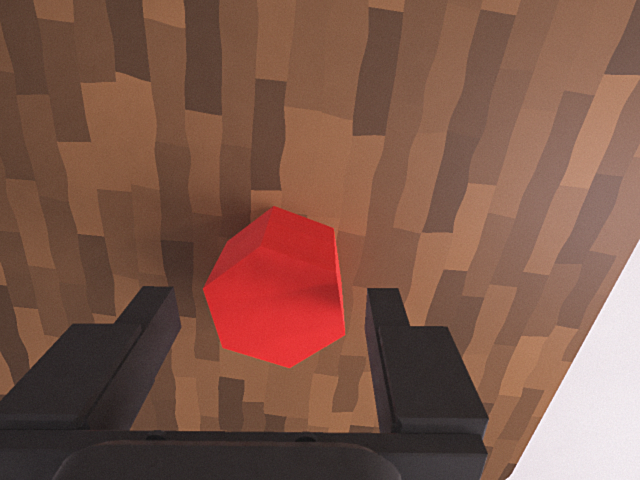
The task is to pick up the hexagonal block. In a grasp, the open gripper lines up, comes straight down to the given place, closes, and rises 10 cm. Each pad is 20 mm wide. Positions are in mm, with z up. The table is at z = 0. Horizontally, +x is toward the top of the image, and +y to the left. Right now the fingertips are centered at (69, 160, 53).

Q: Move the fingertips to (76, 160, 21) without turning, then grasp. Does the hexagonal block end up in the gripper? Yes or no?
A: Yes
